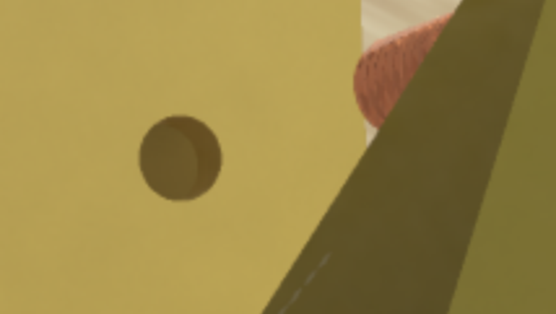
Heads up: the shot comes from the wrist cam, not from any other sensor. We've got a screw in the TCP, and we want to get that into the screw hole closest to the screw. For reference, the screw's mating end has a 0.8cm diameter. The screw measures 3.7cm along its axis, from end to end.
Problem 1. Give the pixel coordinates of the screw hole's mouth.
[181, 158]
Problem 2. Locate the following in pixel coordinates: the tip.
[395, 87]
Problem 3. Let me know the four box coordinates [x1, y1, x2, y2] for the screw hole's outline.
[139, 115, 221, 201]
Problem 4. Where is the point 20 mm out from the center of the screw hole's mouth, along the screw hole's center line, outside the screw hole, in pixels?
[277, 126]
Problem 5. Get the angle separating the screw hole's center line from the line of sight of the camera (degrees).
24°
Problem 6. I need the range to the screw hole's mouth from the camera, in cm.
14.3 cm
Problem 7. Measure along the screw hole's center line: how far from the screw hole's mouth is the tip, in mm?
37.1 mm
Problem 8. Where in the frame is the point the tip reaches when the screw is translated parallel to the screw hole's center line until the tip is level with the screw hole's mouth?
[195, 154]
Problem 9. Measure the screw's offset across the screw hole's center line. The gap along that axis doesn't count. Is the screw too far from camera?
Yes
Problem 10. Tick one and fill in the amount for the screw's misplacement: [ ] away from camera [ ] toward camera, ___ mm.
Away from camera, 1.5 mm
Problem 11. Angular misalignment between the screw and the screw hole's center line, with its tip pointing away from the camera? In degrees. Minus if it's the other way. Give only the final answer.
0
